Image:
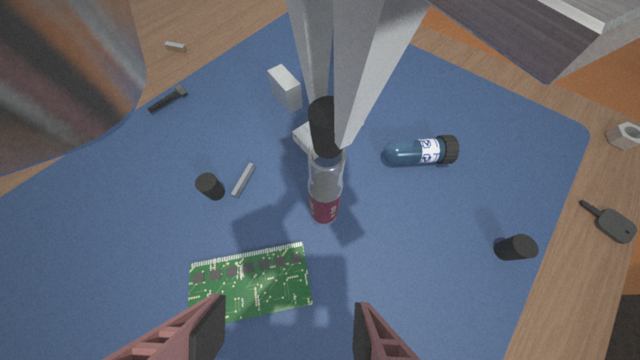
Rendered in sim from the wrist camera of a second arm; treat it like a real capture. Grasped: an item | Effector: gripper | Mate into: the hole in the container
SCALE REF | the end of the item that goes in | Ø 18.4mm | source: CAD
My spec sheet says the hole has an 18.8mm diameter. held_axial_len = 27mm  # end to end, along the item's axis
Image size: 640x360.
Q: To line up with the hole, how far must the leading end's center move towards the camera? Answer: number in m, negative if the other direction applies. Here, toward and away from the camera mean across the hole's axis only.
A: -0.001

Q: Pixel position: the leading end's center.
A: (328, 146)

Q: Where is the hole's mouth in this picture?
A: (326, 153)

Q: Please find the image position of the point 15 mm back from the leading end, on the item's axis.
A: (328, 128)

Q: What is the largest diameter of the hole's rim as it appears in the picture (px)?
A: 32

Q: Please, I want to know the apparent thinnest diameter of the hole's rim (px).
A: 27

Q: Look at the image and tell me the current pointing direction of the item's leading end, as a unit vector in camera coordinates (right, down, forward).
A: [0.01, 0.46, 0.89]

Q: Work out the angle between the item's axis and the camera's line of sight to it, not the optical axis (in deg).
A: 36

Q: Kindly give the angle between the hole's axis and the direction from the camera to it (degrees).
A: 33

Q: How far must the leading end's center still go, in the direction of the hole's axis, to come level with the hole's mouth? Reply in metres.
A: 0.008 m

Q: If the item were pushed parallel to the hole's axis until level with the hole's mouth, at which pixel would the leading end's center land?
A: (327, 154)

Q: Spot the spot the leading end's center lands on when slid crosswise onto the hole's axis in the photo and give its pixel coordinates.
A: (327, 145)

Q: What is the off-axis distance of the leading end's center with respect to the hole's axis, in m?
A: 0.001
